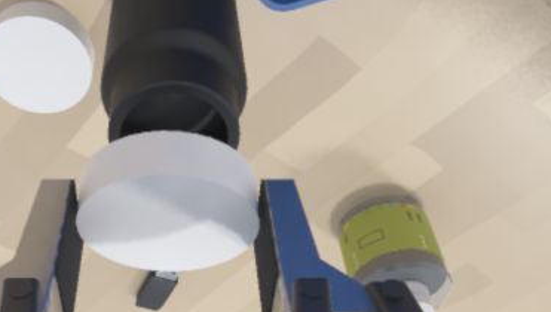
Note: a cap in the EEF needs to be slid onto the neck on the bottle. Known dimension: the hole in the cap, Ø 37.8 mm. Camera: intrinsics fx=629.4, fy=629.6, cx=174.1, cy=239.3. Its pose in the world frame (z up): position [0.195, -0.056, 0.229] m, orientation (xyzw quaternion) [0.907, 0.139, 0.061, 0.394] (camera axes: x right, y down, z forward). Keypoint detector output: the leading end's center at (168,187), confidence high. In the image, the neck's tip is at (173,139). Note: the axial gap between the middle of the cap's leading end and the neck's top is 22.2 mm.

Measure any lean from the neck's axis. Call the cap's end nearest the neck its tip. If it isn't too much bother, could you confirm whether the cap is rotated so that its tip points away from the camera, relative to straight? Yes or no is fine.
No
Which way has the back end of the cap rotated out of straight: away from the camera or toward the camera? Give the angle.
Away from the camera, 13°
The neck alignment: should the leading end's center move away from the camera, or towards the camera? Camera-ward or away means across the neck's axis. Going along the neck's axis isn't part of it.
away
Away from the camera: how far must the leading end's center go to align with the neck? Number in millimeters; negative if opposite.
2.6
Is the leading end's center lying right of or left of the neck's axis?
left
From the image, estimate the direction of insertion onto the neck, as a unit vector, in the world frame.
[0.00, 0.00, -1.00]
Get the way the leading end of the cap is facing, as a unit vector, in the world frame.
[-0.05, 0.21, -0.98]
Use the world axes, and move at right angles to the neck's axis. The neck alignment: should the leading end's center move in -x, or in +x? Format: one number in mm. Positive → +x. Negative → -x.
2.0
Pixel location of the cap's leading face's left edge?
(81,186)
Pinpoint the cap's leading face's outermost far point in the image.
(169,232)
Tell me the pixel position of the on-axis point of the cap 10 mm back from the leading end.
(167,222)
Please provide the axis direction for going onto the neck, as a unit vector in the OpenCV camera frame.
[0.00, -0.73, 0.68]
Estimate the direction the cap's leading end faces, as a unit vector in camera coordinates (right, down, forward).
[0.02, -0.86, 0.51]
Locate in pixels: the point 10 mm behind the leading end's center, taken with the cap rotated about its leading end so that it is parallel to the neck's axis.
(168,216)
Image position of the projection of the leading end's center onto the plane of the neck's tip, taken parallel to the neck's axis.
(169,131)
